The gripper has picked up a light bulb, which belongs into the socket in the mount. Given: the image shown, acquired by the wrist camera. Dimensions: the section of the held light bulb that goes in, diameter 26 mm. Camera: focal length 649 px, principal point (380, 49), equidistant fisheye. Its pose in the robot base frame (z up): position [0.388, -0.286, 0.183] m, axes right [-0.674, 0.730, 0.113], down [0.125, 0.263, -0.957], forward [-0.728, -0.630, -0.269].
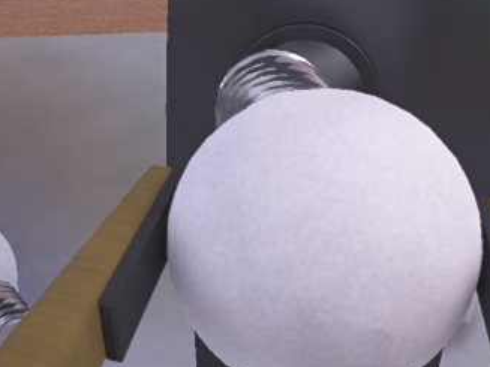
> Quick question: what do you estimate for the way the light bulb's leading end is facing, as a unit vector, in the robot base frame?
[-0.50, -0.86, 0.02]
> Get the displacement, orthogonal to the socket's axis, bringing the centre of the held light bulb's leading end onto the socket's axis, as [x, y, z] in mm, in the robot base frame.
[-4.9, 5.0, -0.4]
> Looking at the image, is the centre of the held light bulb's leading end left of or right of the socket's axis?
Left
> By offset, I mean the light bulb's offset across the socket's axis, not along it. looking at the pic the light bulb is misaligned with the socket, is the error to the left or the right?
to the left
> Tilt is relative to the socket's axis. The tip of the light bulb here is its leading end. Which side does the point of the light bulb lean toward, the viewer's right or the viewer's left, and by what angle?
The viewer's left, 15°
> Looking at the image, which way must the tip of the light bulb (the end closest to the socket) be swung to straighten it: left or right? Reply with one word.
right
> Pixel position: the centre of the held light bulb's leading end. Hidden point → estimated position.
(271, 102)
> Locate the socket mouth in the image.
(305, 96)
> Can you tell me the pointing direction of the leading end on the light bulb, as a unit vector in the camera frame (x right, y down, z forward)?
[-0.29, -0.31, 0.91]
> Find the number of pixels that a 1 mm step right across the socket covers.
4.3
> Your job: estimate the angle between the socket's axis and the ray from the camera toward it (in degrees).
21
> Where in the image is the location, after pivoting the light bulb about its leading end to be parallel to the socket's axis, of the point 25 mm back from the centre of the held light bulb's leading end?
(254, 149)
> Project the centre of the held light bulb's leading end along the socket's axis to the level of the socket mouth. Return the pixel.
(275, 92)
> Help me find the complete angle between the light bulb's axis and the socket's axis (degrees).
15
